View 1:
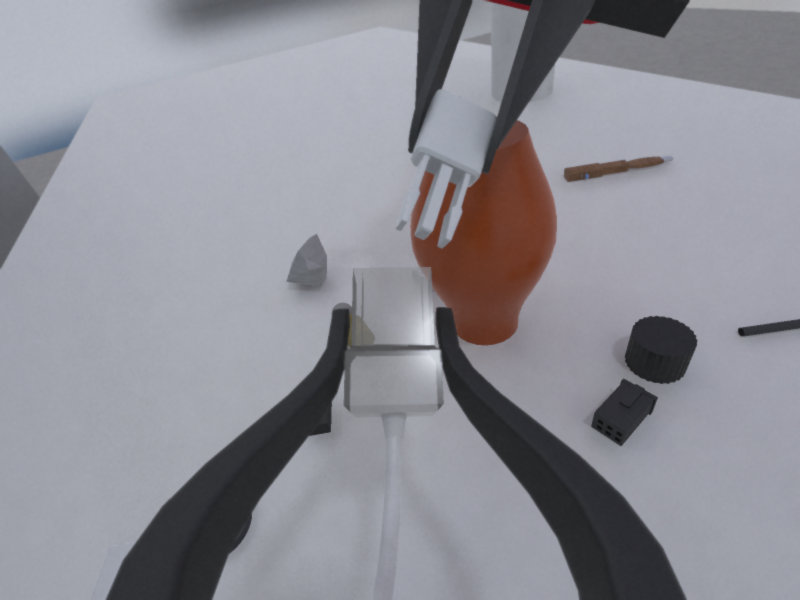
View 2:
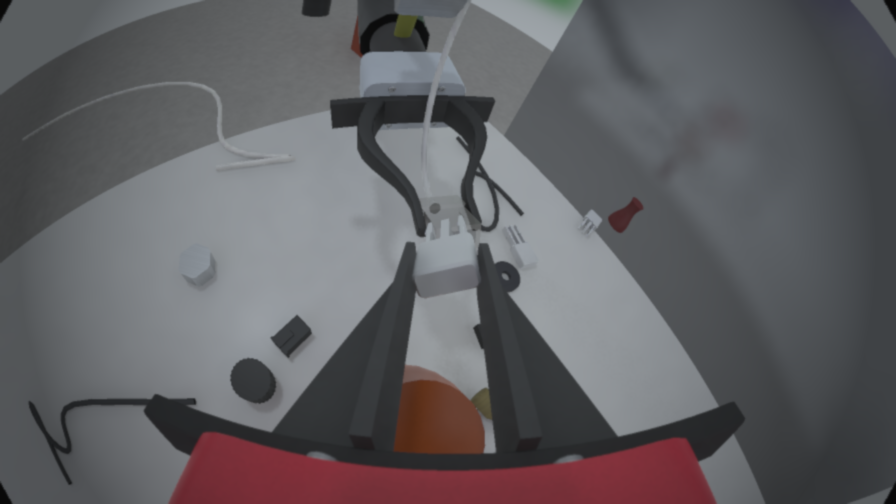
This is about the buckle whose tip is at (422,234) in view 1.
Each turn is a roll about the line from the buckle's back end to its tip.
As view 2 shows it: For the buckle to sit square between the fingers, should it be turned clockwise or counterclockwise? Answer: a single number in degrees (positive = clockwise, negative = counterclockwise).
15.4
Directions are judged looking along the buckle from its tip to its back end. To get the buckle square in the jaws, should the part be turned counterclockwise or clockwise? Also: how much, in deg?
15.4° counterclockwise
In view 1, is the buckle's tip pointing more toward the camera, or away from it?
Toward
